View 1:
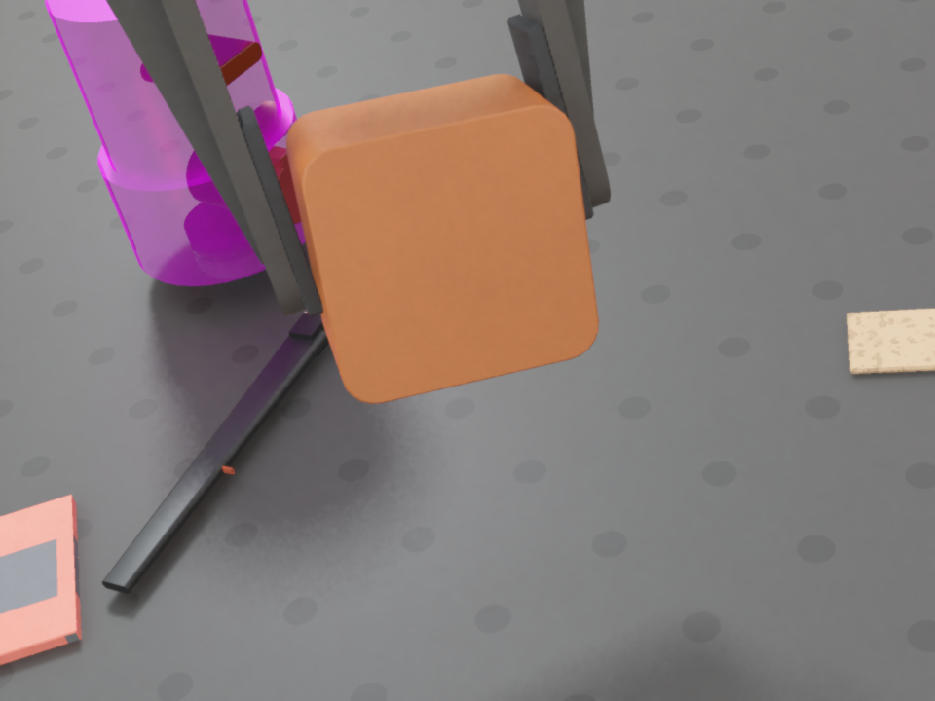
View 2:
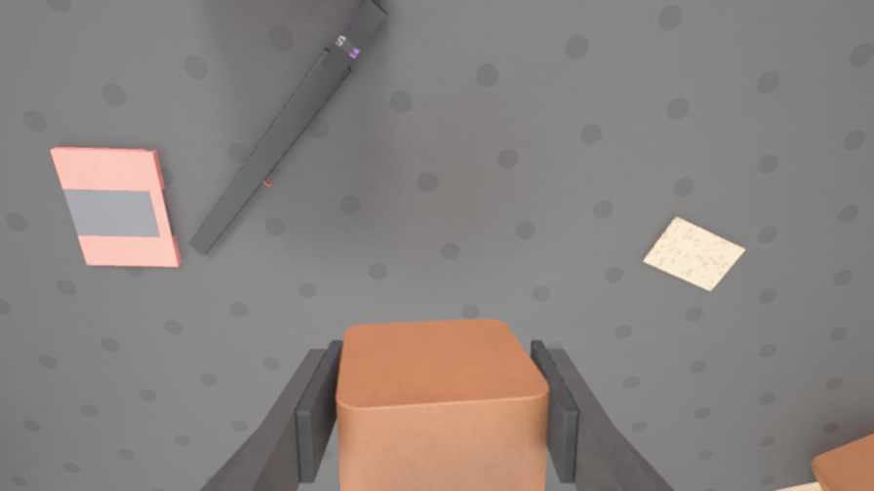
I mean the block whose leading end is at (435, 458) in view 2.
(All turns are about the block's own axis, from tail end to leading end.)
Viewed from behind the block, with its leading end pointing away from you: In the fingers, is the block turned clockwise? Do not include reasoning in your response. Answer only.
no

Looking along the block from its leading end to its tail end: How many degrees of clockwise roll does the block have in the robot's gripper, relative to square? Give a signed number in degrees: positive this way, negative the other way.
+7.4

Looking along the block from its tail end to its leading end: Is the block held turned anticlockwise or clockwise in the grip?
anticlockwise

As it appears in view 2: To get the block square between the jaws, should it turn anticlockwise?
no
